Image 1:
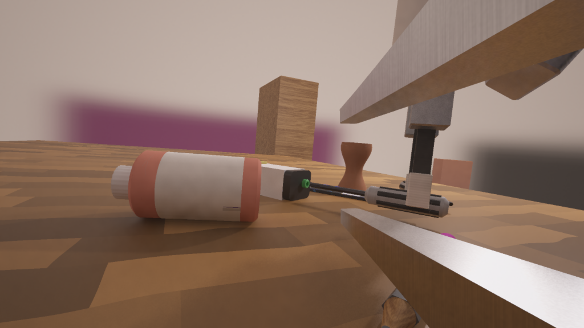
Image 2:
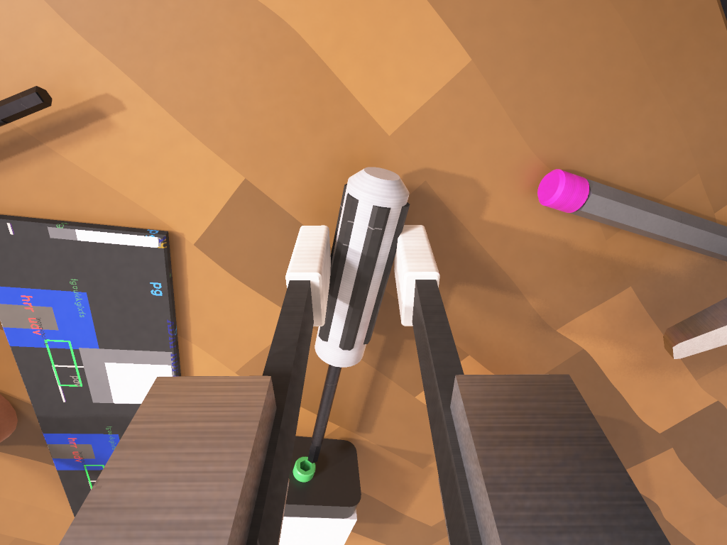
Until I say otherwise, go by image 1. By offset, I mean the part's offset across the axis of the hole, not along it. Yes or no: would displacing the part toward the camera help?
No
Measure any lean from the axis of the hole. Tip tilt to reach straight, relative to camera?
4° away from the camera.
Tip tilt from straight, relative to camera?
4° toward the camera.
